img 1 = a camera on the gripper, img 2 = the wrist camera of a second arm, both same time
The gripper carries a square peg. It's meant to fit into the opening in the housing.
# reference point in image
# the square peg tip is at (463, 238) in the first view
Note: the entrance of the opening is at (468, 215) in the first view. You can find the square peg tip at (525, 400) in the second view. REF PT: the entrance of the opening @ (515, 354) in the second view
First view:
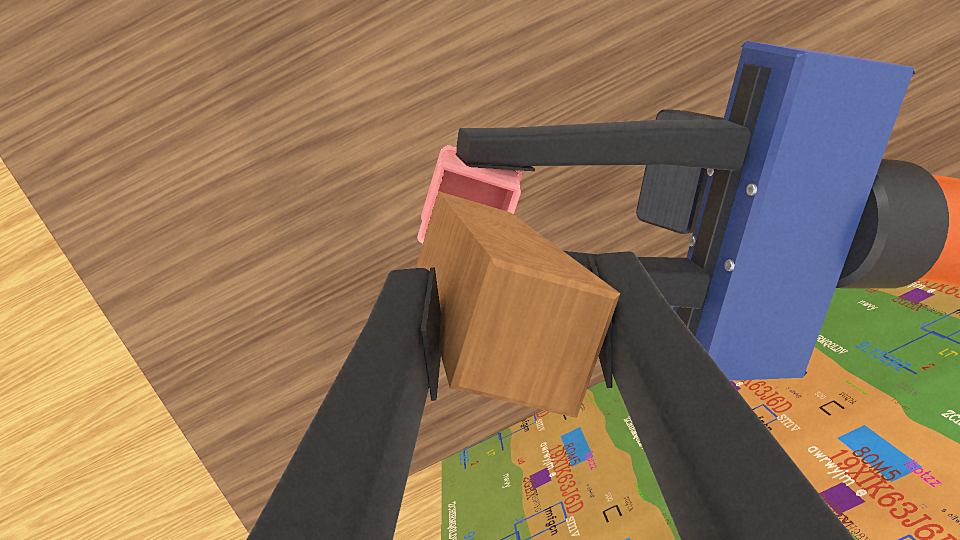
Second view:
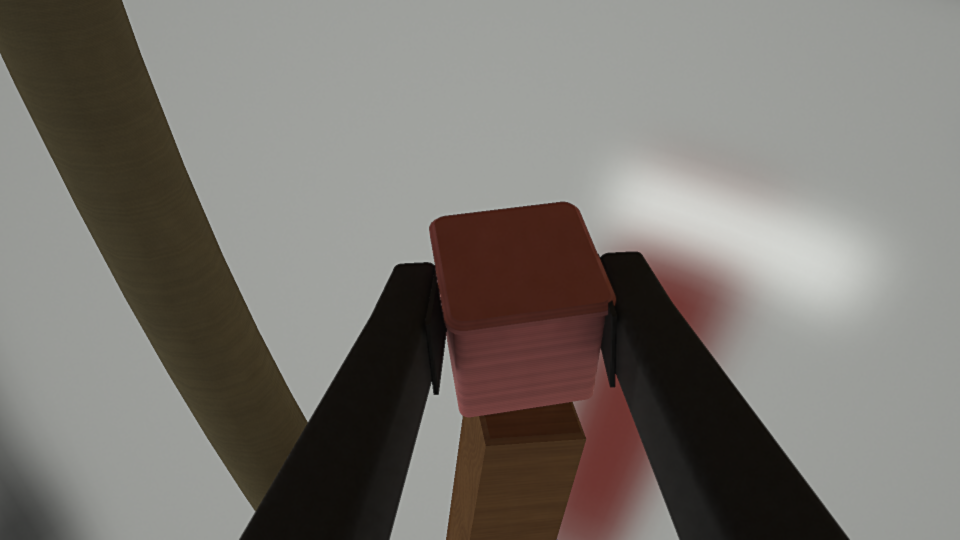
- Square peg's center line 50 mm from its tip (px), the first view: (486, 270)
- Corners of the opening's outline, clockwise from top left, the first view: (444, 170), (514, 192), (491, 258), (424, 237)
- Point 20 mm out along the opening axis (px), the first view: (466, 229)
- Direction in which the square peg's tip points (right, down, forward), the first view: [-0.15, -0.22, 0.96]
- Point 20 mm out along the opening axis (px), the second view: (514, 403)
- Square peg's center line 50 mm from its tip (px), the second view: (501, 515)
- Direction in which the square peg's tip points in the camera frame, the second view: [0.11, -0.80, -0.59]
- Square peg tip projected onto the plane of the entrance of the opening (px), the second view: (528, 352)
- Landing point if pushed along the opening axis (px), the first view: (465, 222)
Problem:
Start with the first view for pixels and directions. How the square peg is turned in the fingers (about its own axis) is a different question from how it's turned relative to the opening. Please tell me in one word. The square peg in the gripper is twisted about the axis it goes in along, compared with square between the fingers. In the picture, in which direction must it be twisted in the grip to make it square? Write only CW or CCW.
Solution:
CCW
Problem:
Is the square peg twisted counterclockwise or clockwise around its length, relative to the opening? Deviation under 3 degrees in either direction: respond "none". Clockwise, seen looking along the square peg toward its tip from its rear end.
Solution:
none
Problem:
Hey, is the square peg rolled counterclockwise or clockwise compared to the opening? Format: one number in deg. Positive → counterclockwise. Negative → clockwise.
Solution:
0
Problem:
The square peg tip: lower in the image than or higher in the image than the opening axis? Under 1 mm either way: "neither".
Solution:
Lower
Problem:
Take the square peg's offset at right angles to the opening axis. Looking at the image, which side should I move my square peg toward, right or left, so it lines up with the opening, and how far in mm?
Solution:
Right, 1.1 mm
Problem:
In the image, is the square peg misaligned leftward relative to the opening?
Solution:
Yes
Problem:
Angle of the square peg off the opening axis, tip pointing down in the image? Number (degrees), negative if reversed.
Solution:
+6
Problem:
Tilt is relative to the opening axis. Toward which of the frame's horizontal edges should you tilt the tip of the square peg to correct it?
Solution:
Toward the top edge
